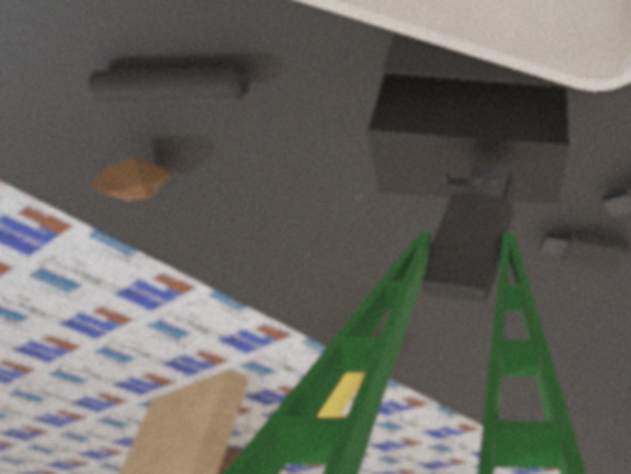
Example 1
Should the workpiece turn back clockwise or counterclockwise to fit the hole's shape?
clockwise

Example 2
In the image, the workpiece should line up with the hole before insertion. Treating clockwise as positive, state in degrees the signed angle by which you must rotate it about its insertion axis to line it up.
+11°

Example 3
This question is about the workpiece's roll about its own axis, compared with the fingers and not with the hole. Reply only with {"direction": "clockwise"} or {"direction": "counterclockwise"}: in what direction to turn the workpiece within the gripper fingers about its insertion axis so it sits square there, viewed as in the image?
{"direction": "clockwise"}

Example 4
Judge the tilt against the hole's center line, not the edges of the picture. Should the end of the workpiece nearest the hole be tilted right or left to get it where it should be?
left

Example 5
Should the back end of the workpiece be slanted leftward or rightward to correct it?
It should be slanted rightward.

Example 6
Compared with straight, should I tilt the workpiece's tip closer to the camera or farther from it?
Farther from the camera.

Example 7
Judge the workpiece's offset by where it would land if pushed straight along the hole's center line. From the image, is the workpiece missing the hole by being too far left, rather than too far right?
No

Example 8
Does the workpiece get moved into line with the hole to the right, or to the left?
left

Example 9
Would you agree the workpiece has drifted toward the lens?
Yes
